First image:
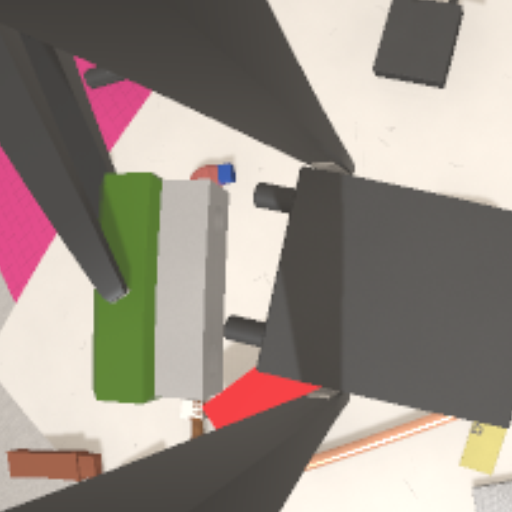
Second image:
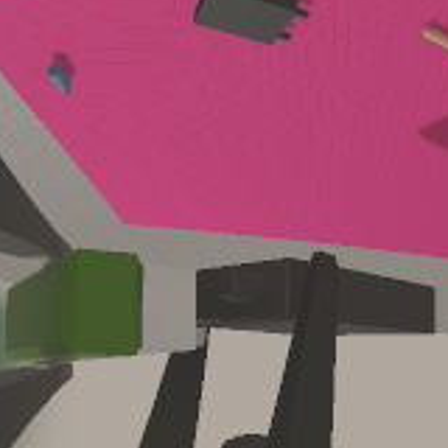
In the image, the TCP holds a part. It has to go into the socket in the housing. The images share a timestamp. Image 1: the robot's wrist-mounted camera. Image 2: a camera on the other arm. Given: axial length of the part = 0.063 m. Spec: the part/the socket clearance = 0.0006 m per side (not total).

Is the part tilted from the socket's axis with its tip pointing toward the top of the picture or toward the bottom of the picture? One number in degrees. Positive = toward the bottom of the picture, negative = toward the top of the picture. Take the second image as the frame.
-1.5

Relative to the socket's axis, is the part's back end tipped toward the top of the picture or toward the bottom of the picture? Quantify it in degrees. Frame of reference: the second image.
down, 1.5°
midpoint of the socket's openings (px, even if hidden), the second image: (145, 319)
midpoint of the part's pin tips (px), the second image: (177, 289)
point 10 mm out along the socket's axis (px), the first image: (261, 291)
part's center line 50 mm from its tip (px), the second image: (334, 309)
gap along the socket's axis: 4 mm

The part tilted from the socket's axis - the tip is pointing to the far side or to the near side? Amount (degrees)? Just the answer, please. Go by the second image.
near side, 11.0°
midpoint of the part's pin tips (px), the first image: (241, 260)

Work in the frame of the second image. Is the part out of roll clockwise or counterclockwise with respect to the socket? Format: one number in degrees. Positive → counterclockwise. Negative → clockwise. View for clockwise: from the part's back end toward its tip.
2.2
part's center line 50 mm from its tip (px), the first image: (468, 310)
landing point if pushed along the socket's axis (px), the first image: (224, 260)
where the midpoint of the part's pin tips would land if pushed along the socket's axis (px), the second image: (160, 288)

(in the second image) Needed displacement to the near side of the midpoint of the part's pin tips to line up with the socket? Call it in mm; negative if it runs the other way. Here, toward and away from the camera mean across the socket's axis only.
-6

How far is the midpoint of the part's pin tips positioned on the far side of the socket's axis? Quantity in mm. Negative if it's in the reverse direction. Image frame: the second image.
-6
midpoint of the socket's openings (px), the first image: (215, 290)
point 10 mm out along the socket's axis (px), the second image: (188, 321)
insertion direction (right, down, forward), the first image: [-1.00, -0.03, 0.07]

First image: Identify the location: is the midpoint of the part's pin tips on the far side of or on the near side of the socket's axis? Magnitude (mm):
far side, 6 mm

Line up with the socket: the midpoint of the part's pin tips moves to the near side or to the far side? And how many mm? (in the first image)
near side, 6 mm

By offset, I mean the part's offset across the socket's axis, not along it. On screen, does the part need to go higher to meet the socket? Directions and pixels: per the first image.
No

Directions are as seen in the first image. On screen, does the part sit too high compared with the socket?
Yes
